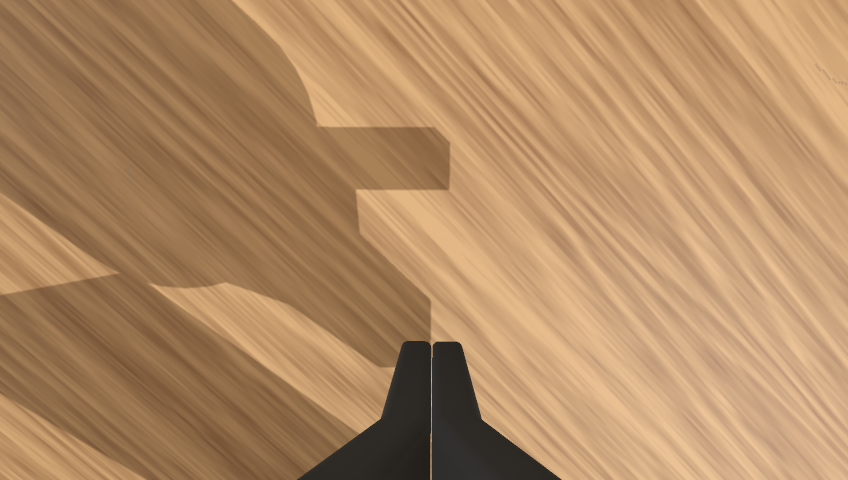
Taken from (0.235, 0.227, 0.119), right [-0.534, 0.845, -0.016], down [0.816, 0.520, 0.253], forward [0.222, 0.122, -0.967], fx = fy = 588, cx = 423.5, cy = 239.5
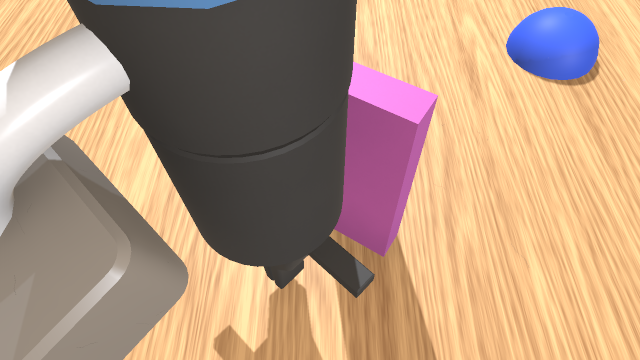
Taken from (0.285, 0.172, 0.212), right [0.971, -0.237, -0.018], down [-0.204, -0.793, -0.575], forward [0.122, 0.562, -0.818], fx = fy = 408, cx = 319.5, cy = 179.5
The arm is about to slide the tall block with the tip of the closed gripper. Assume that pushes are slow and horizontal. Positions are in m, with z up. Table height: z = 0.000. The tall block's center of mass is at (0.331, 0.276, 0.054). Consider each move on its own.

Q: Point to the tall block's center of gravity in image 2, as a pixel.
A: (369, 175)

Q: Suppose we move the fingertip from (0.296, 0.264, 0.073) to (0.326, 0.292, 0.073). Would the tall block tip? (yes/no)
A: yes

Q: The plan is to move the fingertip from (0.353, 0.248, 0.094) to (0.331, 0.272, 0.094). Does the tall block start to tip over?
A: Yes.
